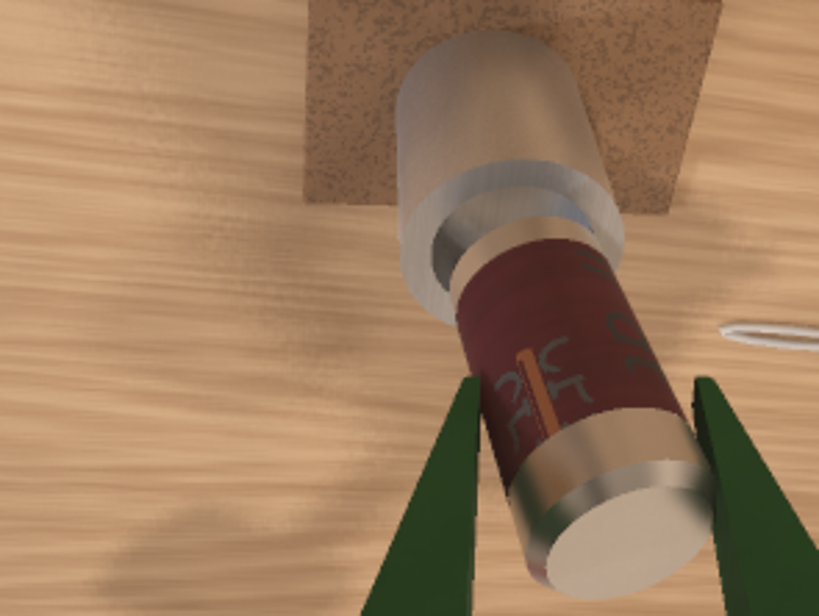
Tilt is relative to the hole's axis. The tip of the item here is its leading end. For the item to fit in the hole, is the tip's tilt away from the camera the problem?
No

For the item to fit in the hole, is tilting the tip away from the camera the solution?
Yes

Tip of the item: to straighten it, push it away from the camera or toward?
Away

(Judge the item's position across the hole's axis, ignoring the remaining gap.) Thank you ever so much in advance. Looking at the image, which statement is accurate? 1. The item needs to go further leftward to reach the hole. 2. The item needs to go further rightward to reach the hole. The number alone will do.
1

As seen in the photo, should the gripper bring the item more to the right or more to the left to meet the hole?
It should bring it more to the left.

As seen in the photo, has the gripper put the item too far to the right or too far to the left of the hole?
It has put it too far to the right.

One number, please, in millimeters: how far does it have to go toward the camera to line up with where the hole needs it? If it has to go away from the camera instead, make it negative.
-1.2 mm

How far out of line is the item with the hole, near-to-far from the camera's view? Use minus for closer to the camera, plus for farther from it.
-1.2 mm

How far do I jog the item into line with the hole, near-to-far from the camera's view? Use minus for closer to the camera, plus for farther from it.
+1.2 mm

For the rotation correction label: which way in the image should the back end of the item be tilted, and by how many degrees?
Left, 8°

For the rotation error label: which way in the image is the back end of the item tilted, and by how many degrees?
Right, 8°
